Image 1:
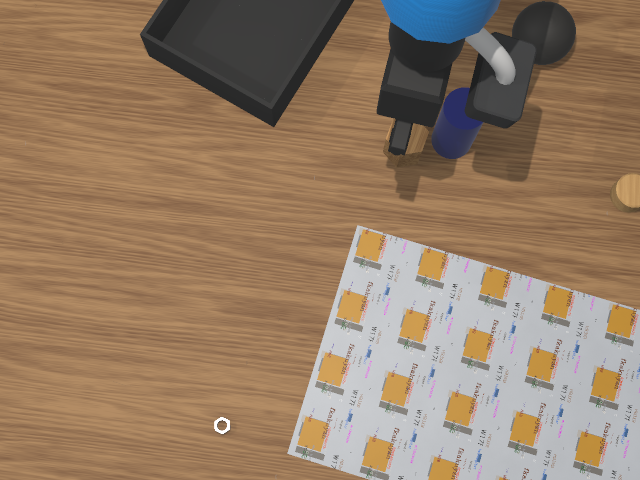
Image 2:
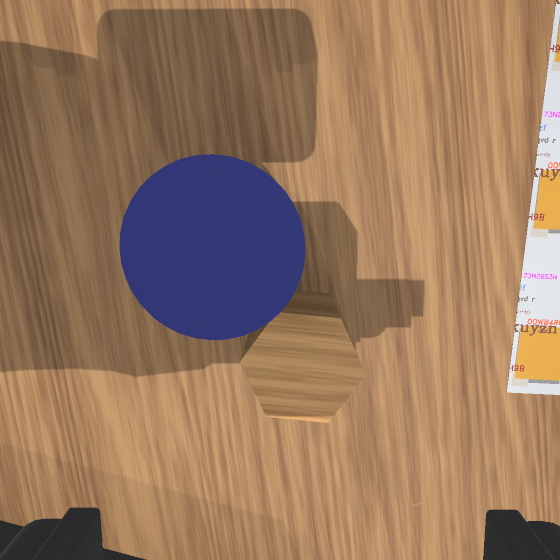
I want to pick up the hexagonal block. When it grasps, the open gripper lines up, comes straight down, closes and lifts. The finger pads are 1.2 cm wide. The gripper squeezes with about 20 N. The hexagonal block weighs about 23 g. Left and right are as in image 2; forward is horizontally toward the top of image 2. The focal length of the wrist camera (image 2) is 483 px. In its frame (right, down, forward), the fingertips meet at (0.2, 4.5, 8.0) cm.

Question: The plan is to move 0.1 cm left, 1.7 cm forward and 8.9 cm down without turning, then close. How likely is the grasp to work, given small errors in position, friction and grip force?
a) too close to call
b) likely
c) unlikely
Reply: a
